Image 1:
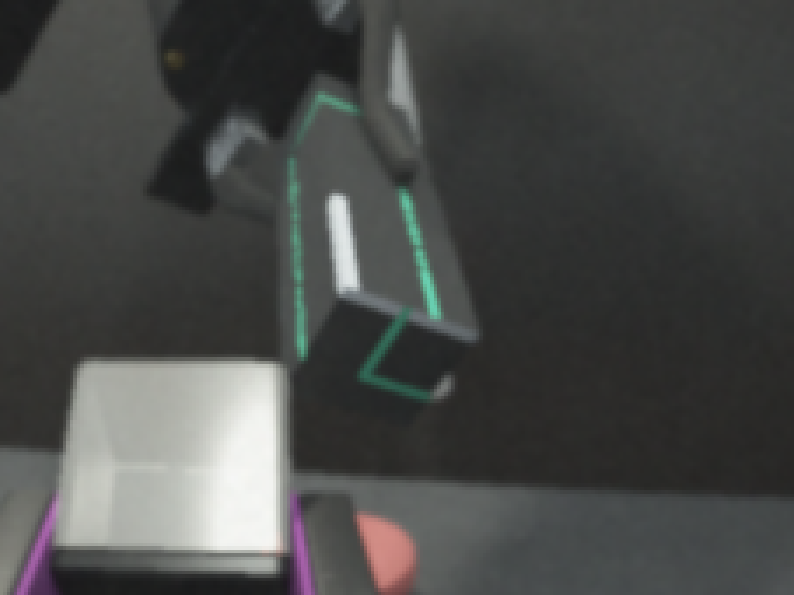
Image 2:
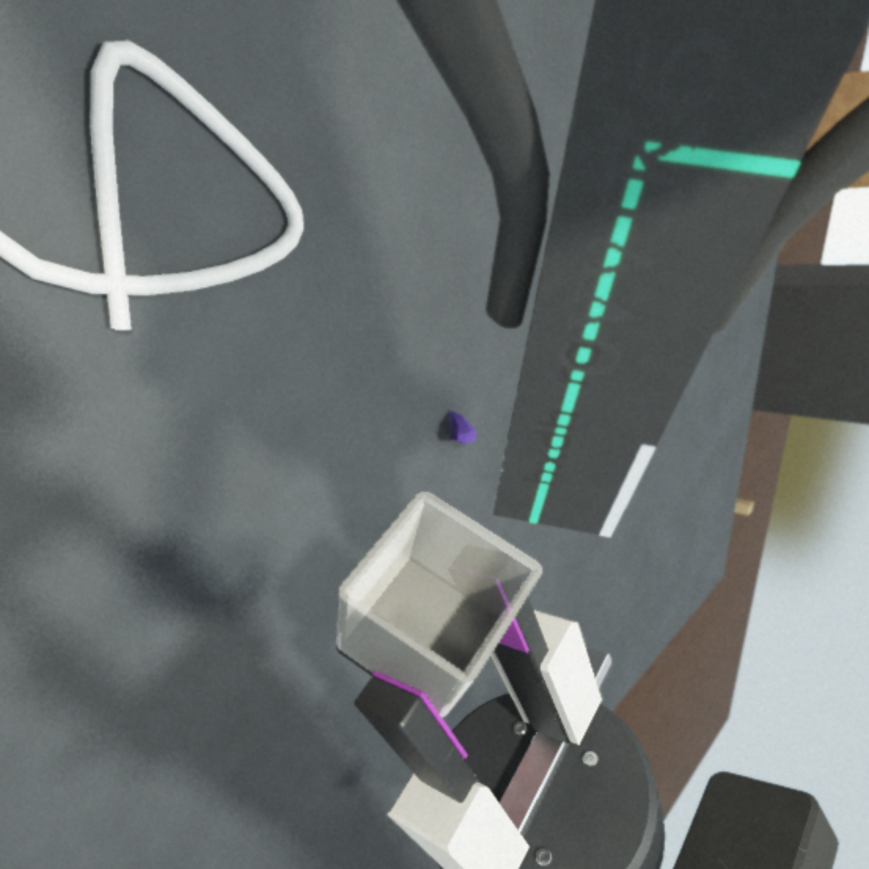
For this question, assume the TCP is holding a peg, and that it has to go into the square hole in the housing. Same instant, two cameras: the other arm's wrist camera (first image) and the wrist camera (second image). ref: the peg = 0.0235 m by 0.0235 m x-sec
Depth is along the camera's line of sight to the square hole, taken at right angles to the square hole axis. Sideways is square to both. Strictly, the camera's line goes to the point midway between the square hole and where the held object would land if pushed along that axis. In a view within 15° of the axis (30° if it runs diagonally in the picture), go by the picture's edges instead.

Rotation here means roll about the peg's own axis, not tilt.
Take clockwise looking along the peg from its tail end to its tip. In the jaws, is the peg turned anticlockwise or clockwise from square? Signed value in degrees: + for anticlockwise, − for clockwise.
-11
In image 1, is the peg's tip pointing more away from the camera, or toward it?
toward
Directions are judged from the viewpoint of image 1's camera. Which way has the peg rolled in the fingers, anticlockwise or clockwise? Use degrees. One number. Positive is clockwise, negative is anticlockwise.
-11
